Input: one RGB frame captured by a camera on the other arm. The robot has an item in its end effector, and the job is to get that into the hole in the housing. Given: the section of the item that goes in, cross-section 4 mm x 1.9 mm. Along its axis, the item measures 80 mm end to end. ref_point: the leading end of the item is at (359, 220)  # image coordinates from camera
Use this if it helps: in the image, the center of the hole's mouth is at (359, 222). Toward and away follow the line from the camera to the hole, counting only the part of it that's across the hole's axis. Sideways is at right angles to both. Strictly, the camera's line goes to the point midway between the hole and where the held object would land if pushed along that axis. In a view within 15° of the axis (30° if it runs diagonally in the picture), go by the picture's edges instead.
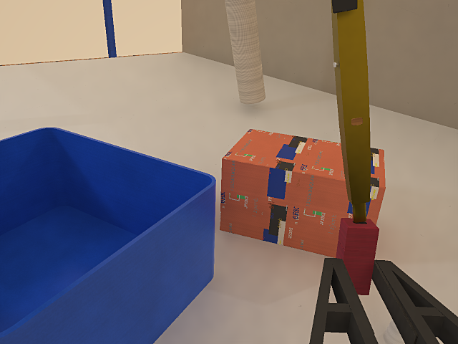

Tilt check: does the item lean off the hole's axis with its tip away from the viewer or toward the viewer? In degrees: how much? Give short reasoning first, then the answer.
If it were straight, the item would be seen about 70° from end-on
It's seen about 64° from end-on
Its rear end leans 70 - 64 = 6° toward the viewer, so its tip points away from the viewer
=> 6° away
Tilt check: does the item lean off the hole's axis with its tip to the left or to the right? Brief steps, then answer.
Tip at (359, 220)
50 mm back along its center line: (350, 58)
If it were straight, that would be at (383, 56)
The difference has a component of 32.2 px to the left
At about 3.74 px/mm, that's 32.2 / 3.74 = 8.6 mm
Its rear end leans asin(8.6 / 50) = 10° that way, so its tip points to the right
=> right
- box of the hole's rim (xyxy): [352, 220, 366, 223]
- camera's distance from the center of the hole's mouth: 12.6 cm
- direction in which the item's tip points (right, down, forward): [0.16, 0.94, 0.30]
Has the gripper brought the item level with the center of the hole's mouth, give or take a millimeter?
yes
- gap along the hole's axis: 0.5 mm
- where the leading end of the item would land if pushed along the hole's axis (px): (359, 222)
